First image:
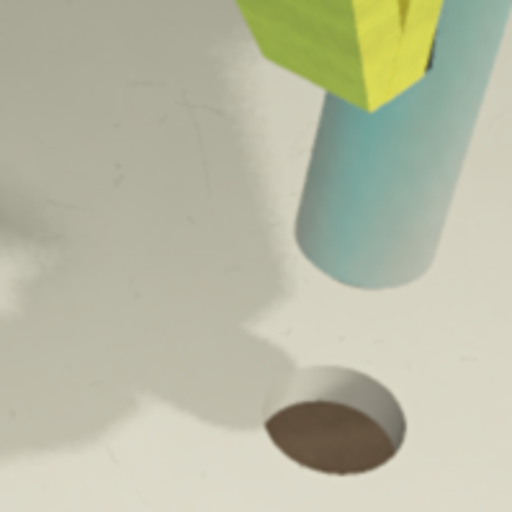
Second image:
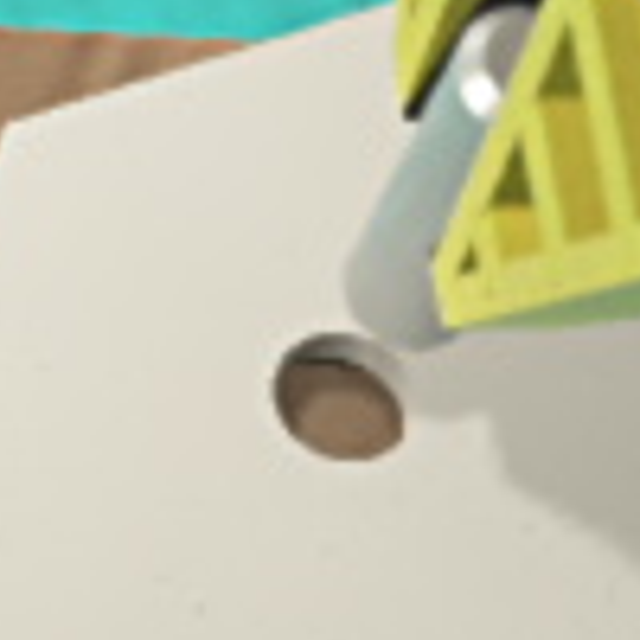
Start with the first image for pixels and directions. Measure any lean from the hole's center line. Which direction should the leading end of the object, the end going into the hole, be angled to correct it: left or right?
right

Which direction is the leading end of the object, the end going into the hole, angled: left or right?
left

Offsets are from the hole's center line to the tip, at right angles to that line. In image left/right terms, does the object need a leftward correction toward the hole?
No

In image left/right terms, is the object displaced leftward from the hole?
Yes

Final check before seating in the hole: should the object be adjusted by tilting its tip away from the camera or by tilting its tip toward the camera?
It should be adjusted by tilting its tip 3° away from the camera.

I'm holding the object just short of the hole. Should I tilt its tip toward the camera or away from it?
Away from the camera.
